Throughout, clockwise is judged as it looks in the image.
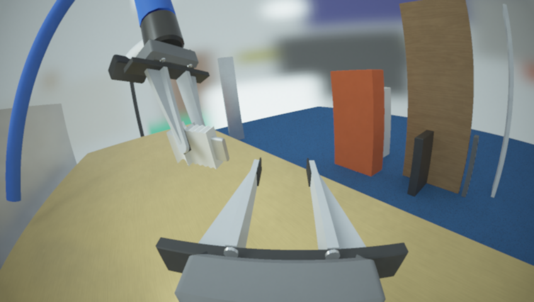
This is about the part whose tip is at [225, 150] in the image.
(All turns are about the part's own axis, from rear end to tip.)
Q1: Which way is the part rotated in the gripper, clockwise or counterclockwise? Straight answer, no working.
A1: counterclockwise
